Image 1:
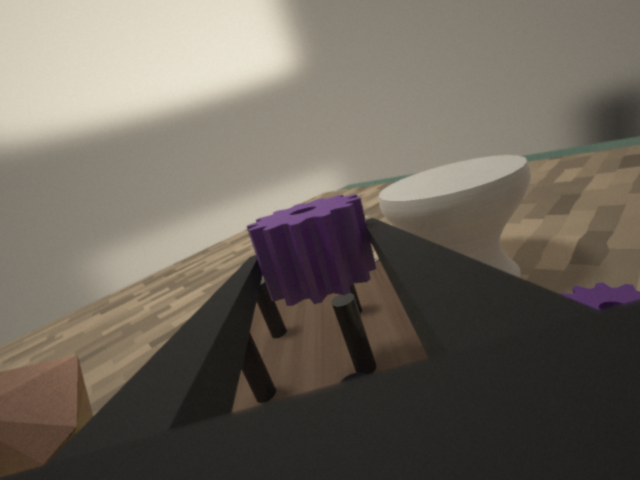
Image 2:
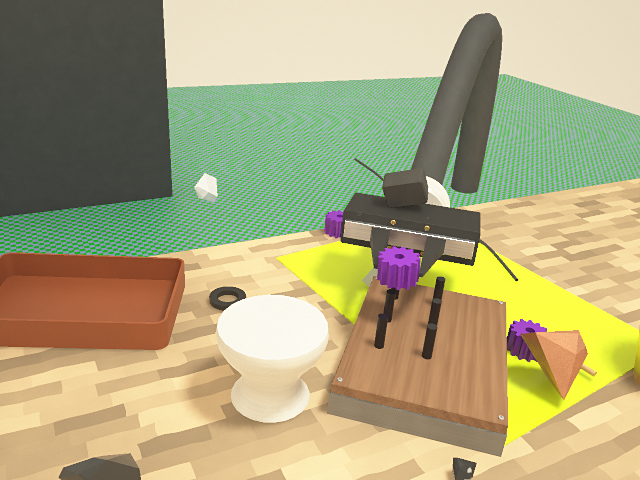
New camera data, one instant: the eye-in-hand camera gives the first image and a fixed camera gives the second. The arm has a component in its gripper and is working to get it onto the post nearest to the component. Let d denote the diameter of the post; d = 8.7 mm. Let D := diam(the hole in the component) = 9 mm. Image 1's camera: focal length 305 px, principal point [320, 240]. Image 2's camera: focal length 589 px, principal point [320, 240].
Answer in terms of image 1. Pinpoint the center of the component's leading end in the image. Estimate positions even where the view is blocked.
[321, 277]
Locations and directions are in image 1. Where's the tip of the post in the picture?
[342, 299]
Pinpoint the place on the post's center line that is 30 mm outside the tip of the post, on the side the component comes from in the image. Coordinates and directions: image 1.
[316, 223]
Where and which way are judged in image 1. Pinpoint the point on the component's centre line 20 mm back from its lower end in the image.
[306, 221]
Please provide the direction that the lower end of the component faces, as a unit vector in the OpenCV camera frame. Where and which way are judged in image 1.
[0.25, 0.93, 0.26]
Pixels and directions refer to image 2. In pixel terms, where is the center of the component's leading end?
[397, 279]
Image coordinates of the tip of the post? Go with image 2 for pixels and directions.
[391, 291]
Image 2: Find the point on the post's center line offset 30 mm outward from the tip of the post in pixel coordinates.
[395, 263]
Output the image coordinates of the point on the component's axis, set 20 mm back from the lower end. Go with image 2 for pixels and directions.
[399, 259]
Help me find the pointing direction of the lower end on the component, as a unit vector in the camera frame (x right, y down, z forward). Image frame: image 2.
[0.00, 0.88, 0.47]
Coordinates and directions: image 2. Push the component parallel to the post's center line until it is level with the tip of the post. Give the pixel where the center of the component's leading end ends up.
[395, 290]
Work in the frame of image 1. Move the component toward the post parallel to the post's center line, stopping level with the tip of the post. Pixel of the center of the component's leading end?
[332, 307]
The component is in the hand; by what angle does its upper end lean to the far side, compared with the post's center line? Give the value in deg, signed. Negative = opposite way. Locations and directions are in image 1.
1.3
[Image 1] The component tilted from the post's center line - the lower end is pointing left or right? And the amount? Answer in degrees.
left, 3.5°
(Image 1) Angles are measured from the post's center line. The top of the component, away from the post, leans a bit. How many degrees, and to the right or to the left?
3.5° to the right
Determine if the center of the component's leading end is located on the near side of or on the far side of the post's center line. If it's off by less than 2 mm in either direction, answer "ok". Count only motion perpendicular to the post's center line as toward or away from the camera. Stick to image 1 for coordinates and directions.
near side
